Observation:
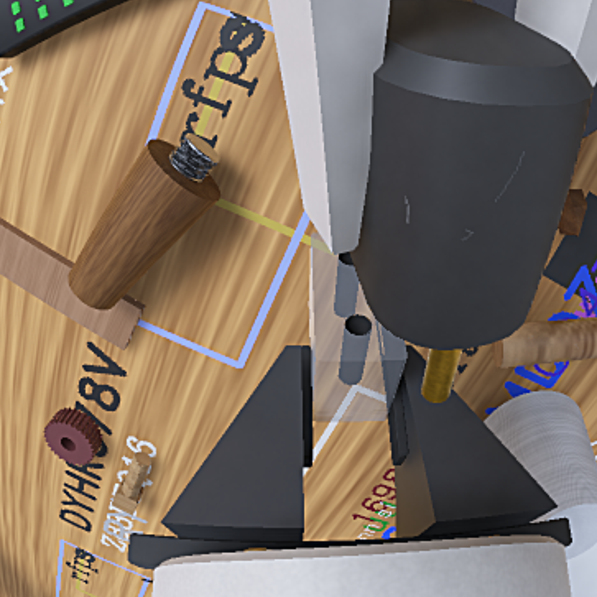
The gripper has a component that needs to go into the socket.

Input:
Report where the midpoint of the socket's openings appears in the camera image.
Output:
(354, 288)
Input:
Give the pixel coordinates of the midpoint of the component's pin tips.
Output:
(417, 344)
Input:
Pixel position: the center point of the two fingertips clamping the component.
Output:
(428, 213)
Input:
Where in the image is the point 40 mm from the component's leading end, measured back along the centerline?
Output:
(445, 106)
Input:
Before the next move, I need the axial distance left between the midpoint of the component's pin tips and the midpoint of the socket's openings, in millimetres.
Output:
9.3 mm
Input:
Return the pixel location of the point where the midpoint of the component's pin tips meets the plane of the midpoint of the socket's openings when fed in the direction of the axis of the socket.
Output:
(406, 377)
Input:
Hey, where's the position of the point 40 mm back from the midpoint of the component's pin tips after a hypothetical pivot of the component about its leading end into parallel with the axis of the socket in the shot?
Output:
(478, 111)
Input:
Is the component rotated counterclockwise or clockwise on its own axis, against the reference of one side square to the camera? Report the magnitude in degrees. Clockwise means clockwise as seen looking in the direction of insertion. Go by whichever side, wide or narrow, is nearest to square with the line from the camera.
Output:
Counterclockwise, 24.6 degrees
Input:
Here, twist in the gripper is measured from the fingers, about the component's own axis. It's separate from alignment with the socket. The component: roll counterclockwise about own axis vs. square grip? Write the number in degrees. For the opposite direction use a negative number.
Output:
-12.8
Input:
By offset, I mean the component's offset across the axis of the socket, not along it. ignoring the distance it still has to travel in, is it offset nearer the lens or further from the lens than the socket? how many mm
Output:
nearer the lens, 18.7 mm
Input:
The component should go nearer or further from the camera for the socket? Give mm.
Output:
Further, 18.7 mm.
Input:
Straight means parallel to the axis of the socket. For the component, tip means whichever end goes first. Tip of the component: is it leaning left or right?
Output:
Right.
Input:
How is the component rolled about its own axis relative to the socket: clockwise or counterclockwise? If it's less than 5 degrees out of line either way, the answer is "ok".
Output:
Counterclockwise
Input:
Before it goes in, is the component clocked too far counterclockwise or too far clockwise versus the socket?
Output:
counterclockwise
